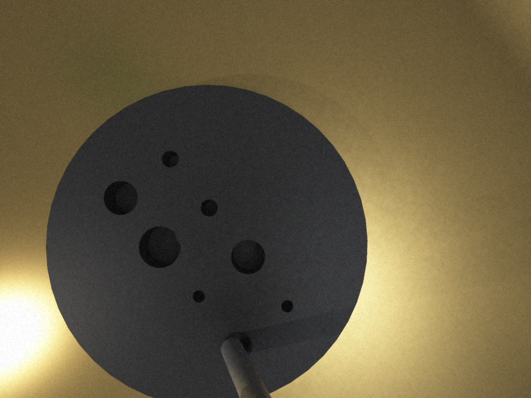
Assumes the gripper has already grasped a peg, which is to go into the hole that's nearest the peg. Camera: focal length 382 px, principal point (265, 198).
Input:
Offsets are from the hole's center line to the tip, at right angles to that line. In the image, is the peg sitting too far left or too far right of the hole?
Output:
Left
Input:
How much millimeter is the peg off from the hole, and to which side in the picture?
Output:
2.9 mm to the left
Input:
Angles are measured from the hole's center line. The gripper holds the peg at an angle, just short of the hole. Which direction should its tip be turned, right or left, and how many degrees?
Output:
Right, 16 degrees
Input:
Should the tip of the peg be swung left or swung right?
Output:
It should be swung right.
